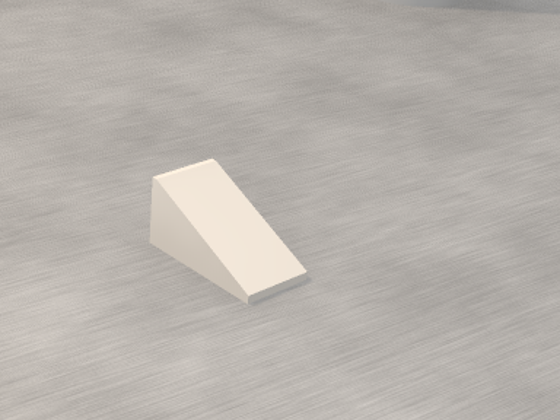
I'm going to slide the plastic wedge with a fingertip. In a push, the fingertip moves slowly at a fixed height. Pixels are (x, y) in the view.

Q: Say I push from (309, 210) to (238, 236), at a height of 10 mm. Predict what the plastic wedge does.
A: It slides, and turns clockwise by about 50° (seen from above).

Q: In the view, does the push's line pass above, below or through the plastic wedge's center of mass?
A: Below it

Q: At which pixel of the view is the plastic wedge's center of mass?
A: (215, 230)

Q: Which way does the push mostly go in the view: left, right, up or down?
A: left
